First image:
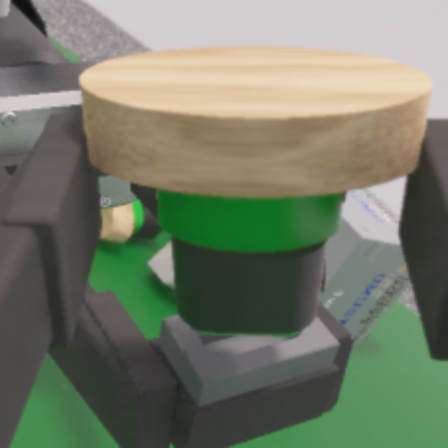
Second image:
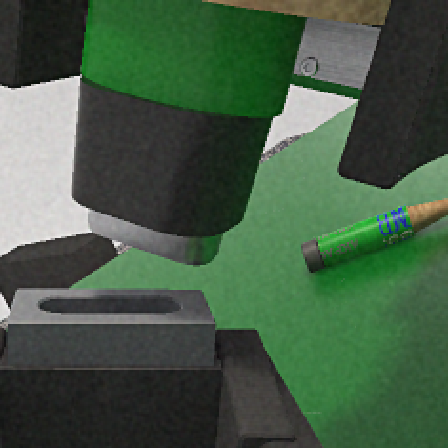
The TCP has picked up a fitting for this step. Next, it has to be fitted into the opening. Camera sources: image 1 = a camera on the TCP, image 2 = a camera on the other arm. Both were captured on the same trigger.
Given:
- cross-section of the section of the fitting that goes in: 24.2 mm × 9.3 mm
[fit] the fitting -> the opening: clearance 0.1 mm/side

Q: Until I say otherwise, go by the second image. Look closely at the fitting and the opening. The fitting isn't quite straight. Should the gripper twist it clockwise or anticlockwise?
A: anticlockwise
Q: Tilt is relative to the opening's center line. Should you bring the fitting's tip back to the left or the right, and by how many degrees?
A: The right, 7°
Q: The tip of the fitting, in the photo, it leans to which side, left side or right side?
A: left
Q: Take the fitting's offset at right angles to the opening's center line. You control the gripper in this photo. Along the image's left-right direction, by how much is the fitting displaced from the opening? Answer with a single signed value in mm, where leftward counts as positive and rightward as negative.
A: -7 mm
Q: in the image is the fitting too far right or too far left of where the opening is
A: too far right
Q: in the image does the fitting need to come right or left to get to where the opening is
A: left
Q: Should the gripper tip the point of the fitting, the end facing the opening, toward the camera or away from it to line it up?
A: Toward the camera
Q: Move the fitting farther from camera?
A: No
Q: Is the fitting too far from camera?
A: Yes
